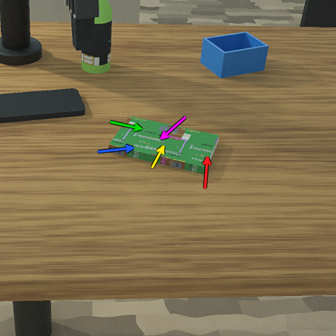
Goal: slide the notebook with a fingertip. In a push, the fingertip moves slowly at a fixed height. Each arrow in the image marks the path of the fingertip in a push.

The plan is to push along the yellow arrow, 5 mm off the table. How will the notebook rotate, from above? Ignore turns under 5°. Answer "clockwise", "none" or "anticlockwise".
none
